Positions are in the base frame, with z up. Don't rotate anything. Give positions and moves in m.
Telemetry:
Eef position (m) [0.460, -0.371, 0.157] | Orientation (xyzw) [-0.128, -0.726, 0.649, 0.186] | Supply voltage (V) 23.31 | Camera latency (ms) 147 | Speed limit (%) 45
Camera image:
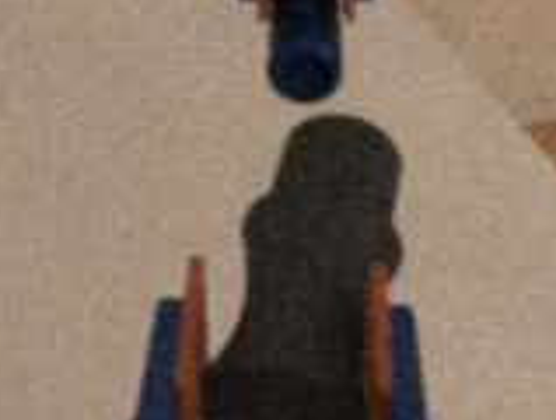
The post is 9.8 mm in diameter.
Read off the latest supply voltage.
23.31 V
